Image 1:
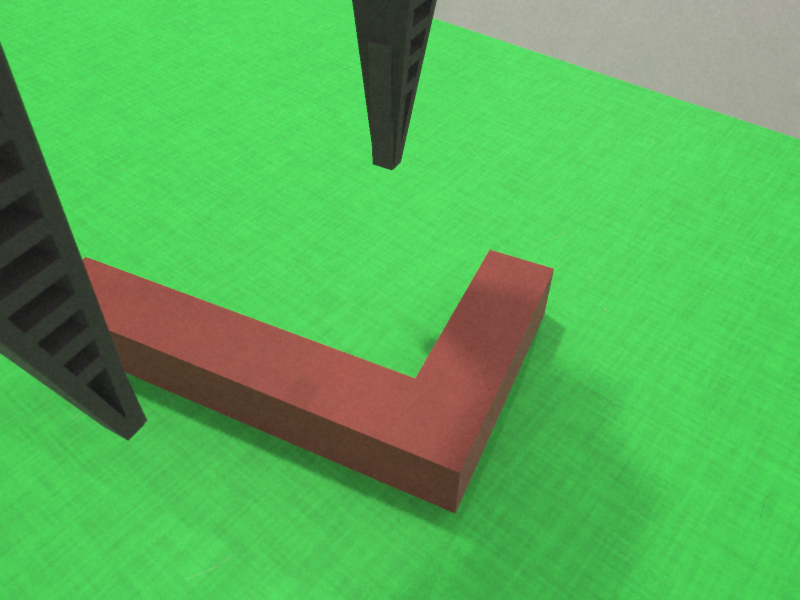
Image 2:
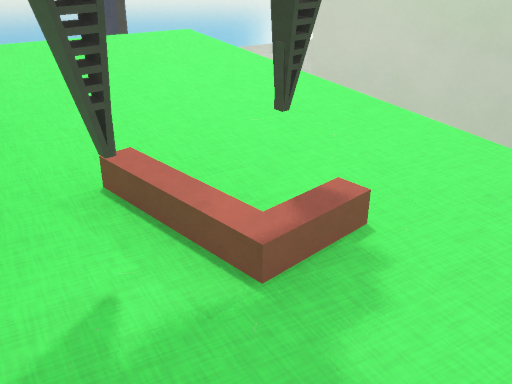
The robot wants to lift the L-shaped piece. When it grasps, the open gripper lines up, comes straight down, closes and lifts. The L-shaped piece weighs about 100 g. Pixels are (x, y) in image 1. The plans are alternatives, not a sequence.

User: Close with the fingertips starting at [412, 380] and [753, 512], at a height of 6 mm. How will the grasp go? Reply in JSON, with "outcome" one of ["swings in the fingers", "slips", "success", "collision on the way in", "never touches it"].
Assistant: {"outcome": "success"}

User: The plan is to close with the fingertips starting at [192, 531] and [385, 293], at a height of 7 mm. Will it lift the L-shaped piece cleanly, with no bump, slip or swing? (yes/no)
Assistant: yes

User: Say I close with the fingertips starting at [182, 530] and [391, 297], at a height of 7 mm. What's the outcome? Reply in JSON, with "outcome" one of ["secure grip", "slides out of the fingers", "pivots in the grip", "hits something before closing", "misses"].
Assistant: {"outcome": "secure grip"}

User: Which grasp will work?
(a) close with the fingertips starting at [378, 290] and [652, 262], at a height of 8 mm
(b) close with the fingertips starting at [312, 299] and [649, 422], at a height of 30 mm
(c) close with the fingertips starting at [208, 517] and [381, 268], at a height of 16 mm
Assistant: (c)

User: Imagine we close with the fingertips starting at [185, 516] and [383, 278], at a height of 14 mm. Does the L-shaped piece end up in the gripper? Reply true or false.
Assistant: true
